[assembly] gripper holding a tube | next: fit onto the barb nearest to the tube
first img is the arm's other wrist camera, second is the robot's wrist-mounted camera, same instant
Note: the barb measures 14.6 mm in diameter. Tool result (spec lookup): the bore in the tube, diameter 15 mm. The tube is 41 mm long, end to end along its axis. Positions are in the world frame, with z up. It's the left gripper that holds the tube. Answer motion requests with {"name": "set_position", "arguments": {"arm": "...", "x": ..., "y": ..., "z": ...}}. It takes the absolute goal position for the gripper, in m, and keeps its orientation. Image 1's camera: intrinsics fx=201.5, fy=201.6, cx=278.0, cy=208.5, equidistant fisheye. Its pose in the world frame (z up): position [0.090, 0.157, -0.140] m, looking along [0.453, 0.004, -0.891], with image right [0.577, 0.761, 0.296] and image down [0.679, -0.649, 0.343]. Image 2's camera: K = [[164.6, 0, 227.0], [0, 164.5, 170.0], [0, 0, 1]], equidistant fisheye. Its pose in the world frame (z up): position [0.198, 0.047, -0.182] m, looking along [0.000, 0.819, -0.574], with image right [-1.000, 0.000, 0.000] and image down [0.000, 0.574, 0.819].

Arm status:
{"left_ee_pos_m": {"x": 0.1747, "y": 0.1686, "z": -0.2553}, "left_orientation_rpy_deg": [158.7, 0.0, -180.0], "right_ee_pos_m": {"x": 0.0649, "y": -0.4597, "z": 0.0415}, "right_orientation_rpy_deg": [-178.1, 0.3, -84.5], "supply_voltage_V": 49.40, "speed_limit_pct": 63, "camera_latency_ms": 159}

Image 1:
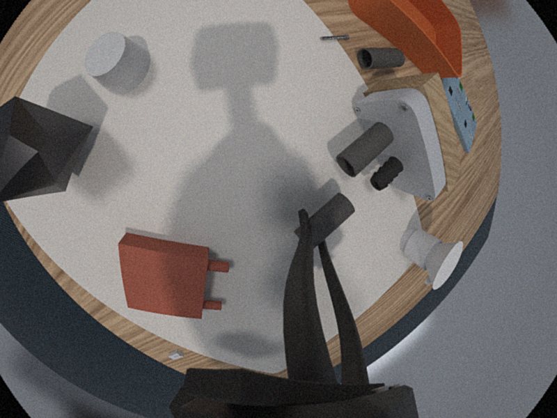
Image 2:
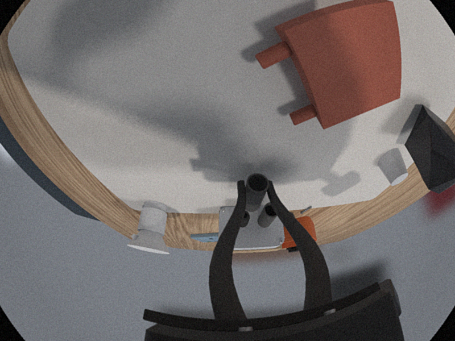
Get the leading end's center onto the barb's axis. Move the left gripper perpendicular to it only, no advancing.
{"name": "set_position", "arguments": {"arm": "left", "x": 0.1793, "y": 0.1686, "z": -0.2525}}
